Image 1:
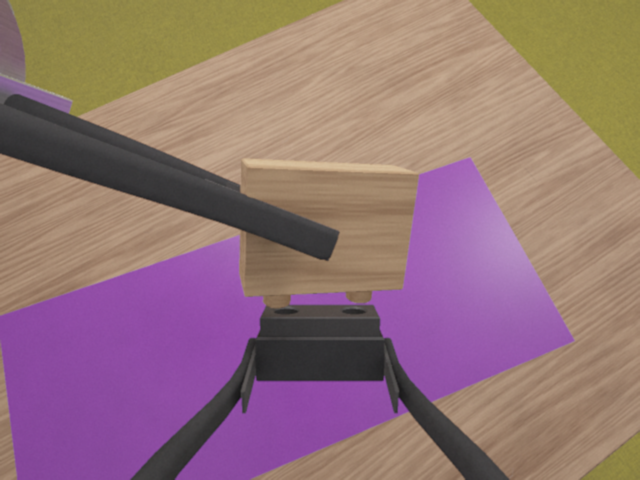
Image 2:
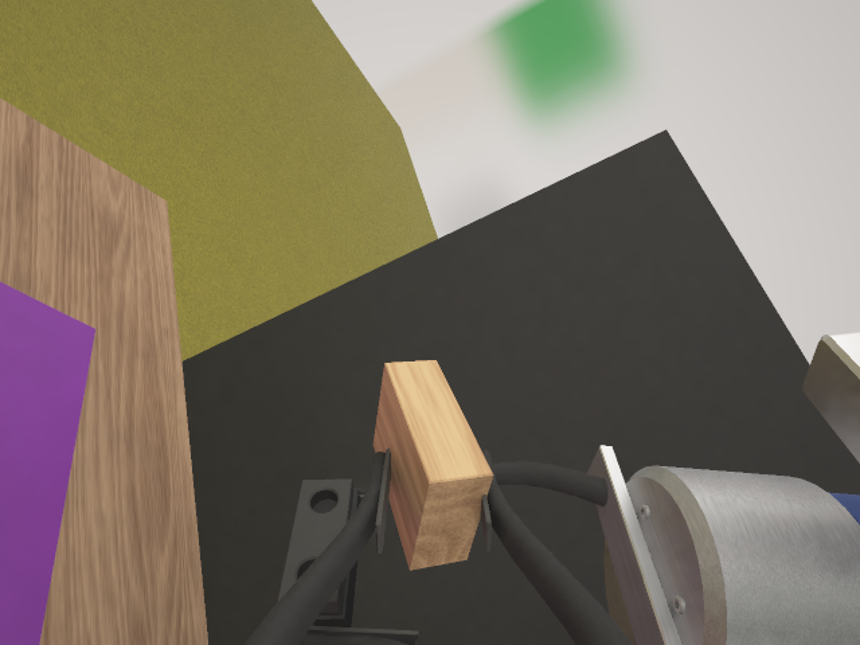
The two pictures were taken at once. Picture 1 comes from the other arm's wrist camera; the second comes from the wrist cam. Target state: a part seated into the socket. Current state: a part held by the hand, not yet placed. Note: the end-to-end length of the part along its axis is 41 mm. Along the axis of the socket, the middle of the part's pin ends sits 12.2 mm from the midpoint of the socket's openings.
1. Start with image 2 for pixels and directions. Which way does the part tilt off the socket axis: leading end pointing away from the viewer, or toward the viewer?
toward
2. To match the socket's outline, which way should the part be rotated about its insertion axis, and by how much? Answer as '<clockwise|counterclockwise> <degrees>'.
clockwise 16.0
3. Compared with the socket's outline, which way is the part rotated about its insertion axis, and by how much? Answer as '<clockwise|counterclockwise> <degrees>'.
counterclockwise 16.0
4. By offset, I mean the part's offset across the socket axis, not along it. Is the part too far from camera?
No
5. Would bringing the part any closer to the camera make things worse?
Yes
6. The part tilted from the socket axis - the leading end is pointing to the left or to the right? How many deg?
10.6 degrees left
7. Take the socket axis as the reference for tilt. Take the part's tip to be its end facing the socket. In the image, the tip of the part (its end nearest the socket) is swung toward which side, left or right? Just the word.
left
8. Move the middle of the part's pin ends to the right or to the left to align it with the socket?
left
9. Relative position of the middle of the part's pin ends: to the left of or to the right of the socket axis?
right
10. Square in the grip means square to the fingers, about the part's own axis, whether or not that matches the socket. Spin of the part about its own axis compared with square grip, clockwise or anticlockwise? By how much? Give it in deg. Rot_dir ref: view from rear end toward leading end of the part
16.4 degrees anticlockwise
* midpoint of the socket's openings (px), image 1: x=319, y=310
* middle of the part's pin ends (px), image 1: x=318, y=300
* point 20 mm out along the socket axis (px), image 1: x=319, y=258
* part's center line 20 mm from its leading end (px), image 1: x=323, y=238
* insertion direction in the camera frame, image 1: [0.00, 0.99, 0.12]
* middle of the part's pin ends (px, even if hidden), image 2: x=412, y=510
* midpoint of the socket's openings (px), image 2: x=317, y=534
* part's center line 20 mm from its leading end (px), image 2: x=422, y=466
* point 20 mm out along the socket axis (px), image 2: x=308, y=496
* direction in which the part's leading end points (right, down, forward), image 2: [-0.16, 0.83, 0.53]
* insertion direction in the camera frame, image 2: [0.02, 0.80, 0.60]
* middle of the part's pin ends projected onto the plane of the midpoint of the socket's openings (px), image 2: x=413, y=533
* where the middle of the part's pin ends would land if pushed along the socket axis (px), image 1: x=318, y=339
